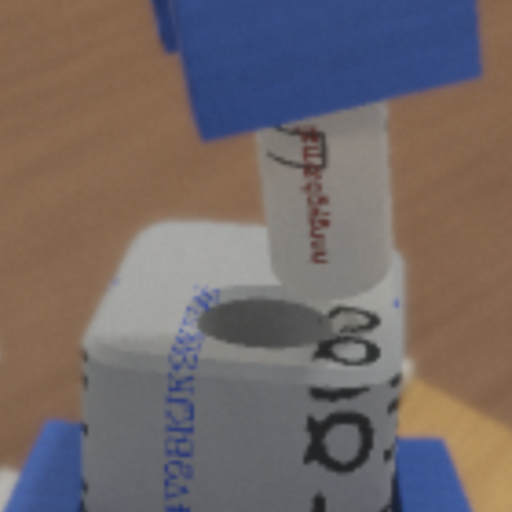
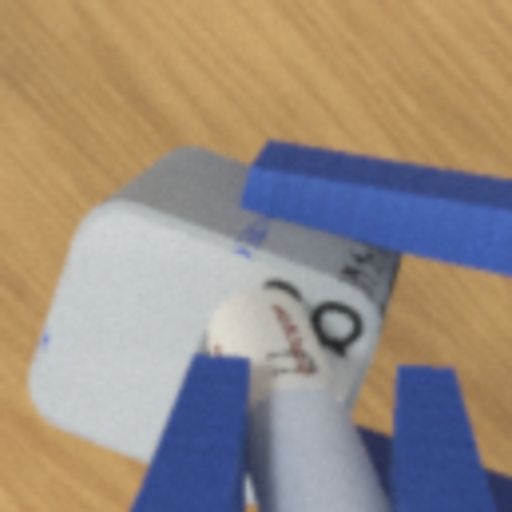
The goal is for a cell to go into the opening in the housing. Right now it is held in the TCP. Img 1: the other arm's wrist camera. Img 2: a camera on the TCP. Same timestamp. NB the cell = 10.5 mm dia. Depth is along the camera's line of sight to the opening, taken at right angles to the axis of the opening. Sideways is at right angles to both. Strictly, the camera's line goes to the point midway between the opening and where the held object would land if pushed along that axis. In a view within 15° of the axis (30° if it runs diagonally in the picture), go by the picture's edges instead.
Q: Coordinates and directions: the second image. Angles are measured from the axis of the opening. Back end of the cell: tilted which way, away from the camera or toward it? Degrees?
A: Away from the camera, 3°
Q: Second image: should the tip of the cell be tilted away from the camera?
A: yes
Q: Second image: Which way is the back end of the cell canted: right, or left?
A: It's canted right.
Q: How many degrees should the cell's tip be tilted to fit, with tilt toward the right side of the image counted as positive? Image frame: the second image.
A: 22°
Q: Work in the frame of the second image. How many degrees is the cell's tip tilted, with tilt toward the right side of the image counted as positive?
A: -22°
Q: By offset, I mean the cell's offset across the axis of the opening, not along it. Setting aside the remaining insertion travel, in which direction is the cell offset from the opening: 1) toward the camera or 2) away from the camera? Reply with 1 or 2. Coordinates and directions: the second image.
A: 1
